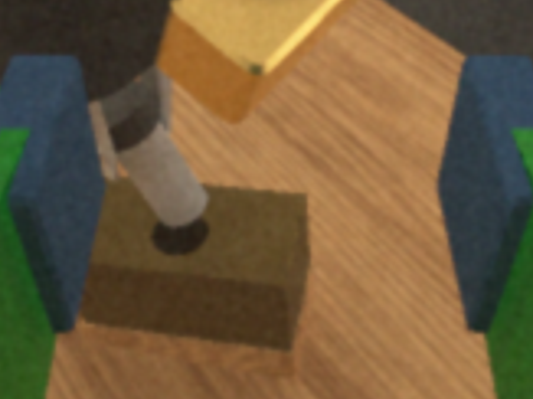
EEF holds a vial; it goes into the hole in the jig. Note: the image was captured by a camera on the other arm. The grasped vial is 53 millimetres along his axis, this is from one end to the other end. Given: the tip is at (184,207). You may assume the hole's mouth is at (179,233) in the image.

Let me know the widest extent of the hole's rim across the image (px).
58 px

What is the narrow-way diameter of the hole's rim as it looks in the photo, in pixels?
43 px

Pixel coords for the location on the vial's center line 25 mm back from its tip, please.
(153,162)

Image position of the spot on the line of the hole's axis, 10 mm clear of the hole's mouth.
(175,215)

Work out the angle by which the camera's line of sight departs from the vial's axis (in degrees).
50.8°

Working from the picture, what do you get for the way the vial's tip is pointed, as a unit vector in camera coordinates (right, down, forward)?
[0.37, 0.65, 0.66]

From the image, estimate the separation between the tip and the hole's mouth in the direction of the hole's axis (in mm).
4.9 mm

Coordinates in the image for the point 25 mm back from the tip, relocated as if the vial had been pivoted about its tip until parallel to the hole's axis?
(173,159)

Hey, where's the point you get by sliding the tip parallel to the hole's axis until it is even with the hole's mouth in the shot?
(186,216)

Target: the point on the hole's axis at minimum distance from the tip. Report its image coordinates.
(177,224)

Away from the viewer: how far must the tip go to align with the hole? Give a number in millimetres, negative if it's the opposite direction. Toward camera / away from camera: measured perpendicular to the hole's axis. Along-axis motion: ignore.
-7.3

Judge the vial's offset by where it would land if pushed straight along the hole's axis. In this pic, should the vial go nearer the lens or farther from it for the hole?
Nearer

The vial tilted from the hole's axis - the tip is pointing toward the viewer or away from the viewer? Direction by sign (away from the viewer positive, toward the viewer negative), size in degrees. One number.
-4.9

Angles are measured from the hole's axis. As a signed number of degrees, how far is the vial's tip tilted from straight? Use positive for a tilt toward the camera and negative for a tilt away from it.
+4.9°
